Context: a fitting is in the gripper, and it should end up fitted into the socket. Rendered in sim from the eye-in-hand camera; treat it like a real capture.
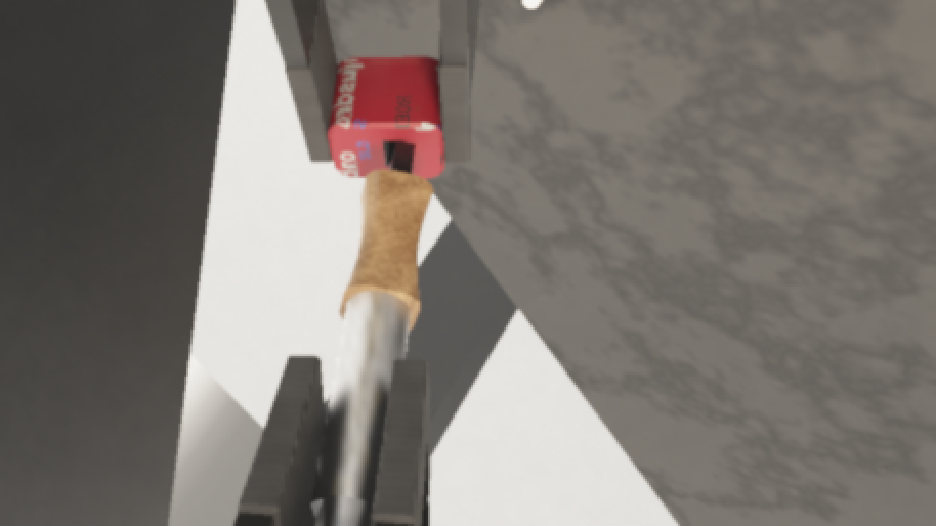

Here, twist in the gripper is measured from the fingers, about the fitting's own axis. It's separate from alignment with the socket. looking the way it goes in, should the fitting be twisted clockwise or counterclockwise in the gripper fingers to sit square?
counterclockwise

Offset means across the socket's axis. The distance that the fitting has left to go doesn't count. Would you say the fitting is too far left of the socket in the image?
No

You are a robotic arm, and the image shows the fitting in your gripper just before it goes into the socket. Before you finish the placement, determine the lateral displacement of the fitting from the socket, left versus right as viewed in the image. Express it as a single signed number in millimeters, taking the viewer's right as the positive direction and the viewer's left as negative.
+1.6 mm

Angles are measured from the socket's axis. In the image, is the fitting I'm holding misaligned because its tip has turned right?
Yes

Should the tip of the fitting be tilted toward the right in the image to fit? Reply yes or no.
no

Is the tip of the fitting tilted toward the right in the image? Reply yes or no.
yes

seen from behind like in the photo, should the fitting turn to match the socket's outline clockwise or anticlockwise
anticlockwise

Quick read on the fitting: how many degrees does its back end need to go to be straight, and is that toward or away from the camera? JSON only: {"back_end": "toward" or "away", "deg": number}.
{"back_end": "away", "deg": 4}

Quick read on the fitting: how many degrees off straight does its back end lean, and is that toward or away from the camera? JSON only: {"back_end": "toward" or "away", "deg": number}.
{"back_end": "toward", "deg": 4}

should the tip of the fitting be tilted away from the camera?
no

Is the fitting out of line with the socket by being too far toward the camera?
Yes

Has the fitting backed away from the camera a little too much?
No

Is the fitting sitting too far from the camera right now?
No
